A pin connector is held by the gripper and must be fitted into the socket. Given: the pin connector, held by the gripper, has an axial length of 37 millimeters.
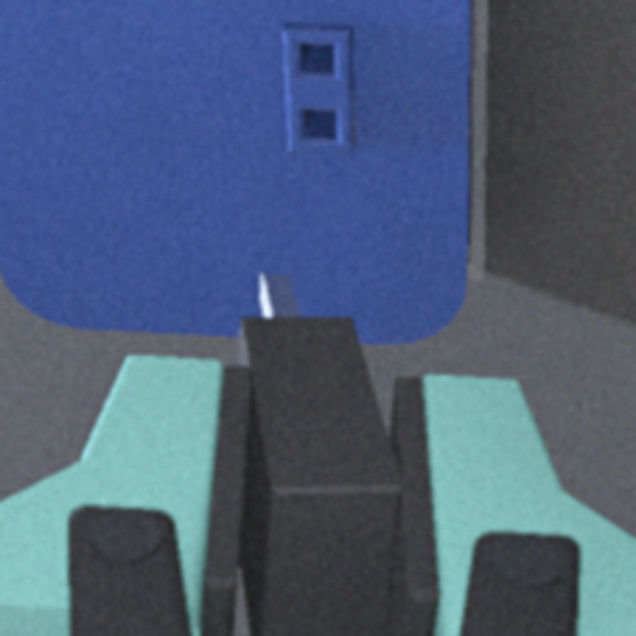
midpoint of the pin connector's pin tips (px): (272, 326)
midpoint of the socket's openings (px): (318, 94)
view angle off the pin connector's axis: 31°
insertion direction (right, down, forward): [0.13, -0.46, 0.88]
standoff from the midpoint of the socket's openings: 35 mm
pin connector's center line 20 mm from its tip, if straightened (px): (235, 484)
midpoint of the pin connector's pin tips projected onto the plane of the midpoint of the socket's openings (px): (319, 123)
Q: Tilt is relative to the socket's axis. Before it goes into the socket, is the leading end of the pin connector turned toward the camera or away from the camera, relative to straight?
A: away
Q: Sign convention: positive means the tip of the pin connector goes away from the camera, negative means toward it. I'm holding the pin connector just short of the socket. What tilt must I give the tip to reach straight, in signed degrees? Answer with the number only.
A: -11
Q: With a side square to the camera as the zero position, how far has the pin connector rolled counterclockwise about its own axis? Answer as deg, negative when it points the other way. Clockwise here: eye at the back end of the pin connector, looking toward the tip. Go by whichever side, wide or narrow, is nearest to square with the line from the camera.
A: -14
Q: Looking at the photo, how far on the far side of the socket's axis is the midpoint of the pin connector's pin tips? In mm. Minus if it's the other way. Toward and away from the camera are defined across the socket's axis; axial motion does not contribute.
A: +3
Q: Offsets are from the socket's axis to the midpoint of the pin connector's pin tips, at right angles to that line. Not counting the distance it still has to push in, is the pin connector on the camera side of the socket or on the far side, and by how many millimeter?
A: On the far side, 3 mm.
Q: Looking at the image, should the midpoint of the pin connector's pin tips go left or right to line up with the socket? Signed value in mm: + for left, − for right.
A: +1
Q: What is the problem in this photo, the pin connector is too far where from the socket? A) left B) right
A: B
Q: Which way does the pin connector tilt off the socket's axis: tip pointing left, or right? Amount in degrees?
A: 13° left
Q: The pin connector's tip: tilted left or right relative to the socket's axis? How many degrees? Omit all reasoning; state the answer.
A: 13° left
